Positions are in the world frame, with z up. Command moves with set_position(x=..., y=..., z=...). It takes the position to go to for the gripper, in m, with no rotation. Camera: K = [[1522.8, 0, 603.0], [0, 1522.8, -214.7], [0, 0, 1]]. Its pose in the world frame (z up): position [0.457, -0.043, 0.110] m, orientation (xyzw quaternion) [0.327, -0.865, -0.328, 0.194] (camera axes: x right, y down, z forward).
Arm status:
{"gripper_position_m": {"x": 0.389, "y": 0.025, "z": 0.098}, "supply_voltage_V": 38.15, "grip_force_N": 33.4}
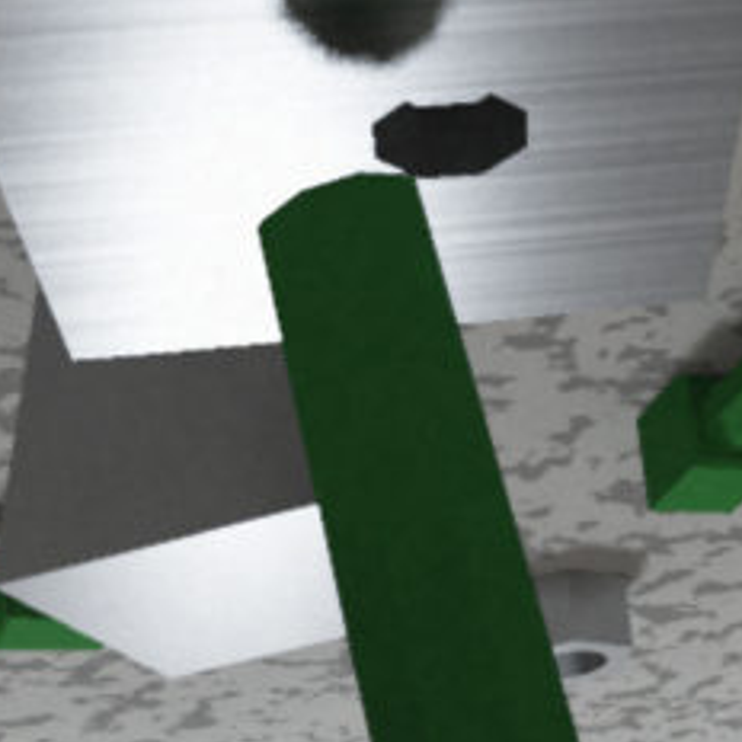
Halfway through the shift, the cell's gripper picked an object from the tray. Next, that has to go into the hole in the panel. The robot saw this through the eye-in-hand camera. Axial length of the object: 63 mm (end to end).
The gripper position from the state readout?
{"x": 0.389, "y": 0.025, "z": 0.098}

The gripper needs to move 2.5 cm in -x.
set_position(x=0.364, y=0.025, z=0.098)
